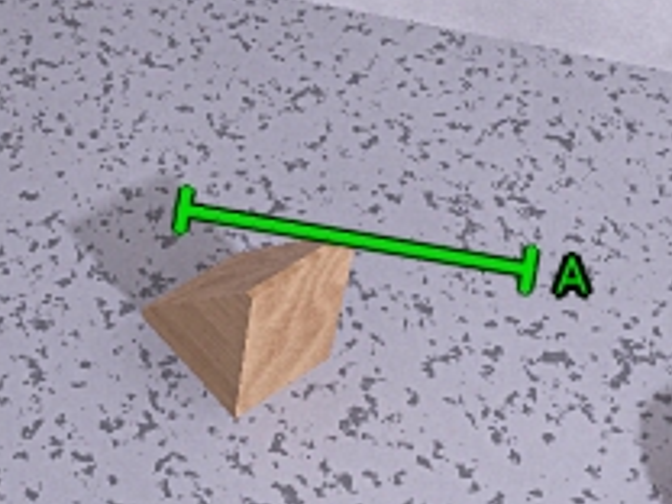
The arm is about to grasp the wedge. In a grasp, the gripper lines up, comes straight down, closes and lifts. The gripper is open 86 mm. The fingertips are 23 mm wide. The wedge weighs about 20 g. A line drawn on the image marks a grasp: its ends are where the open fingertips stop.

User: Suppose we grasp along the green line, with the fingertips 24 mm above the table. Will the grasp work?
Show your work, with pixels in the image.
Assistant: Open fingertips: [183, 209] and [528, 269]
Way in: clear.
The fingers overlap it by 12 mm from their tips.
They meet a corner or a slope.
That's too steep for friction to hold.
Answer: No.
